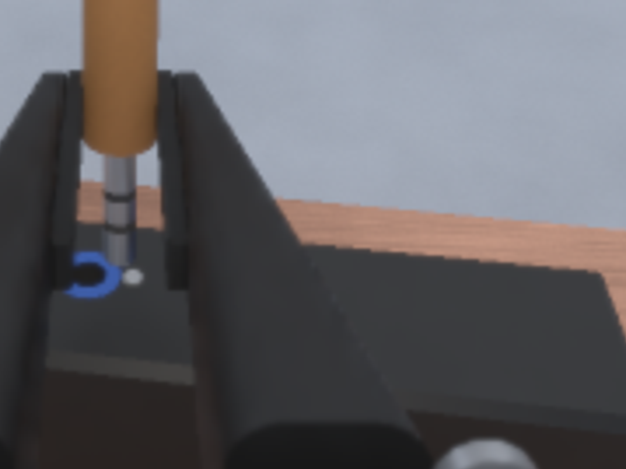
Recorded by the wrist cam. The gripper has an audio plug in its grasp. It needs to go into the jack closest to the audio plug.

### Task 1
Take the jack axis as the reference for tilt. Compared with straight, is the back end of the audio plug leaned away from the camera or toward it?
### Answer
Away from the camera

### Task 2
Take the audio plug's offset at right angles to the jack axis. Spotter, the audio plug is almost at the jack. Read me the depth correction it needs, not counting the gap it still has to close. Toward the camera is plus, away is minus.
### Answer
-2.2 mm

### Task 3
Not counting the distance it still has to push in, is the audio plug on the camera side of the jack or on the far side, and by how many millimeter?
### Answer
On the camera side, 2.2 mm.

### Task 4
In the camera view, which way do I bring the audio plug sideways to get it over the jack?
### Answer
To the left

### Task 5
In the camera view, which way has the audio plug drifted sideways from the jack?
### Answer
To the right

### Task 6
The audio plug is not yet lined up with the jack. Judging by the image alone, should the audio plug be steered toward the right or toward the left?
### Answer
Toward the left
